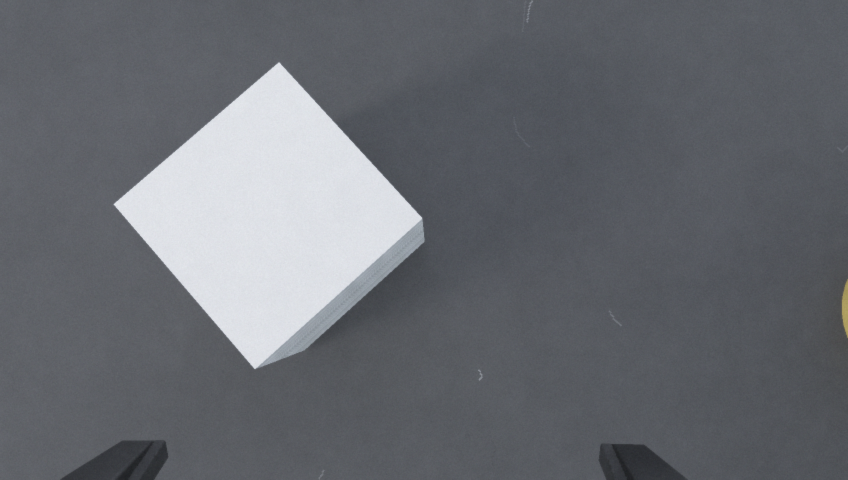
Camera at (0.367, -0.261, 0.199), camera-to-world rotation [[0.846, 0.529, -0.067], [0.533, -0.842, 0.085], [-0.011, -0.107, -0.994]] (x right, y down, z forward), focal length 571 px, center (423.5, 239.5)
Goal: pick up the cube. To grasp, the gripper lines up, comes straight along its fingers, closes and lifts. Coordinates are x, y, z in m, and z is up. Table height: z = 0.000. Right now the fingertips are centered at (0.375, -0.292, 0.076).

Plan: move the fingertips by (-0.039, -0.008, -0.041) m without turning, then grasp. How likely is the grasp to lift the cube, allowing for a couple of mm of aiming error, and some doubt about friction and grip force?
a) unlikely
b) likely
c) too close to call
a

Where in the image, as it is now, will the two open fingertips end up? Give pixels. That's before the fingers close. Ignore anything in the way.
(103, 359) and (420, 361)

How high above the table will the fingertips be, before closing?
0.035 m

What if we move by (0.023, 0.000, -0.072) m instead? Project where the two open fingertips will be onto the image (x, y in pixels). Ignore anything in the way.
(322, 430) and (594, 432)
